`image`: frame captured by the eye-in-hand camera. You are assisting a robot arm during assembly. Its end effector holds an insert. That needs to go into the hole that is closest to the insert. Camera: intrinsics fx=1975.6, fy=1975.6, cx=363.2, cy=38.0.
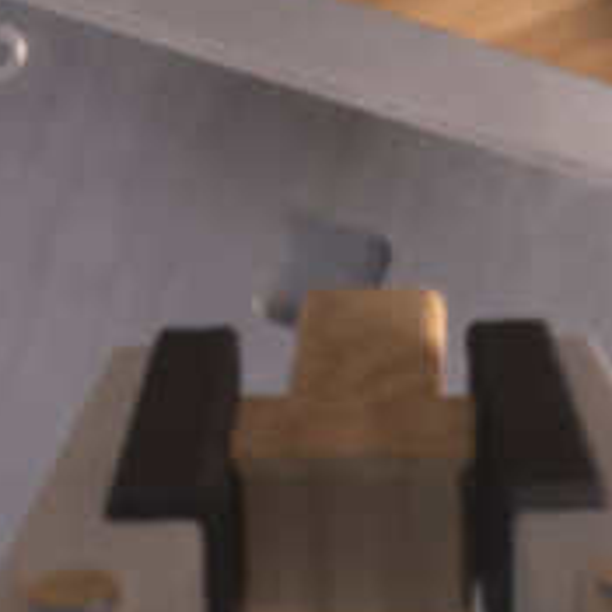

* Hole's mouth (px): x=323, y=278
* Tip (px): x=373, y=352
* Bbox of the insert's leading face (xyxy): [300, 287, 444, 415]
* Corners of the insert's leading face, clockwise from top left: x=300, y=288, x=443, y=287, x=444, y=415, x=305, y=415
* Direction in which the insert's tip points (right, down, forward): [0.05, -0.31, 0.95]
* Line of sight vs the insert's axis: 27°

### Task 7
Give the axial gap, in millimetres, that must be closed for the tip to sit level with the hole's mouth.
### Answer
Hard to tell when looking along the axis: roughly 32 to 54 mm. A look from the side would help.
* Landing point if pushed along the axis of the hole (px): x=364, y=238
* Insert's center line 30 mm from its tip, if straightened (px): x=383, y=482

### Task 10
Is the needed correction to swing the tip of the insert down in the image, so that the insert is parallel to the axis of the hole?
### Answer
Yes

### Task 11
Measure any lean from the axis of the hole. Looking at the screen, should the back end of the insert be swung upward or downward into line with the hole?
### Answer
upward

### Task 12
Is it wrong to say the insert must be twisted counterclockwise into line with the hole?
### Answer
Yes

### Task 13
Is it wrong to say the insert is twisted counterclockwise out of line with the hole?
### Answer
No

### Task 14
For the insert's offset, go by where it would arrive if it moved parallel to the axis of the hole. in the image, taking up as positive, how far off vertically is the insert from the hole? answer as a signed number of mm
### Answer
+4 mm

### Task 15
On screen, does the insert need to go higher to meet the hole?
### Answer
No

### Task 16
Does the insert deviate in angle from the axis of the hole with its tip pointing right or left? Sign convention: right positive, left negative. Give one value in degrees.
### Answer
4
